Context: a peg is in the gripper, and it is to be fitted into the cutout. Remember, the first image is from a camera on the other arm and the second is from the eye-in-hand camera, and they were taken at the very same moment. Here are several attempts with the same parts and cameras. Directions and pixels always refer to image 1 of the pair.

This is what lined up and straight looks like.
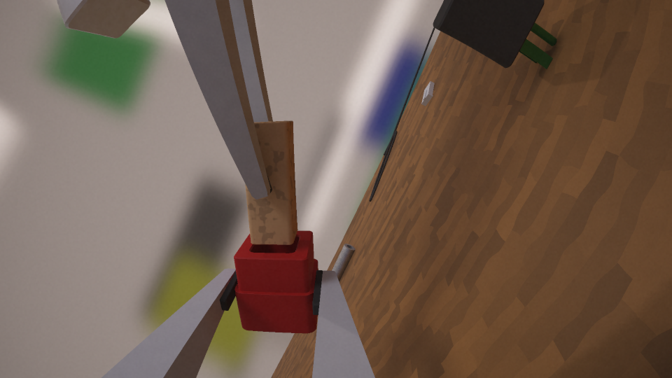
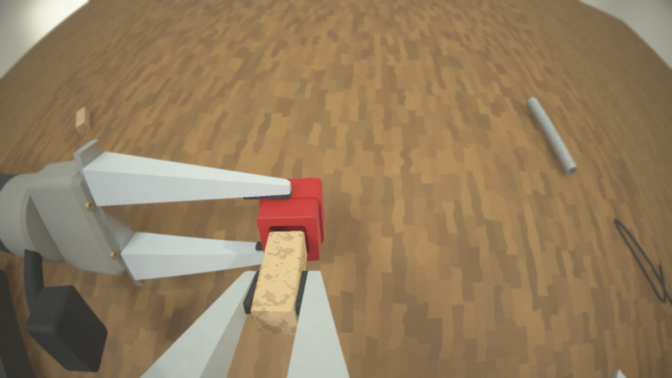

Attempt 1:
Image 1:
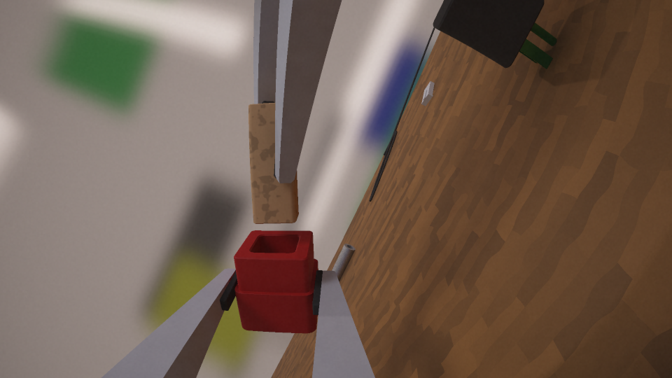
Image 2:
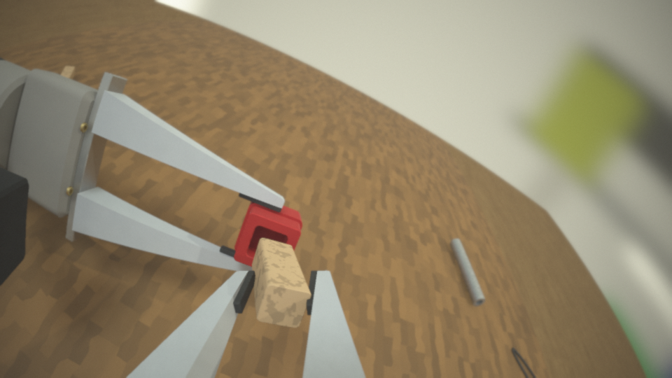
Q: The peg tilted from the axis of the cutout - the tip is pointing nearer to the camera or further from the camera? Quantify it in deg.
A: Nearer, 6.6 degrees

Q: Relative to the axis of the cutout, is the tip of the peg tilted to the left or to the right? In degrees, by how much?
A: Left, 0.7 degrees

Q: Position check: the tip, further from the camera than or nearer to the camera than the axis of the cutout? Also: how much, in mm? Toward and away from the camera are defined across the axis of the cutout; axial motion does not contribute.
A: Further, 2.7 mm
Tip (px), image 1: (277, 218)
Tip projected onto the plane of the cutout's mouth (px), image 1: (278, 239)
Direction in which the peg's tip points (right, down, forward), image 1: [0.03, 0.99, 0.13]

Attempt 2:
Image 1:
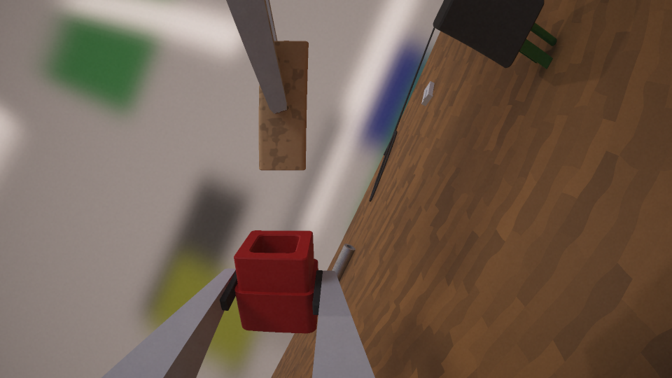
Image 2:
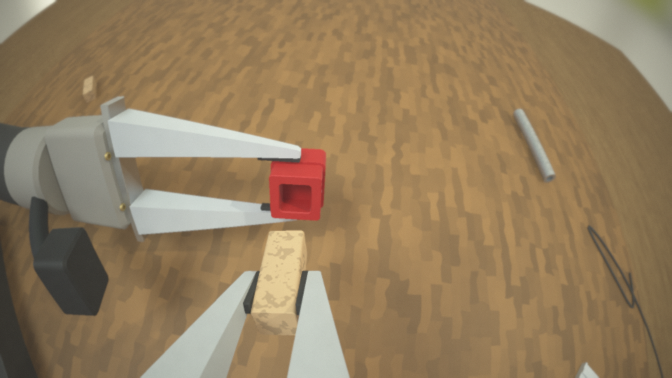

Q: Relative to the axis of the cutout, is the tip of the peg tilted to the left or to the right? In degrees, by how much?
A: Left, 2.4 degrees

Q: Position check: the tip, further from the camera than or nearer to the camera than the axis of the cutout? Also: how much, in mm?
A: Nearer, 1.0 mm
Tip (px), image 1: (283, 166)
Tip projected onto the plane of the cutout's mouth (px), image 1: (288, 243)
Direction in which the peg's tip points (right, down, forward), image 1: [-0.03, 0.97, 0.24]
